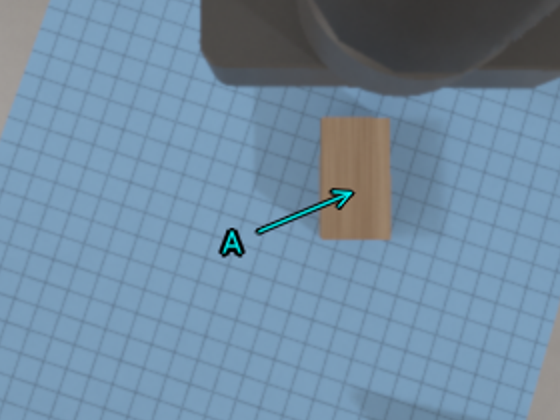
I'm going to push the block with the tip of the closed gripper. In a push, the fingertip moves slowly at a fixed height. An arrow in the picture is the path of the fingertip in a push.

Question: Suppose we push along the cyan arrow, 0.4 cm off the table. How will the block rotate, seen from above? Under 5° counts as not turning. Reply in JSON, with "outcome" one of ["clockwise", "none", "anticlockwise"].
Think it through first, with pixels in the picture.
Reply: The push goes from (258, 231) to (350, 192).
In the picture, it goes mostly right.
The center of mass is at (353, 178).
The push's line passes below the center of mass.
Pushing right, below the center of mass, turns it counterclockwise.
Answer: {"outcome": "anticlockwise"}
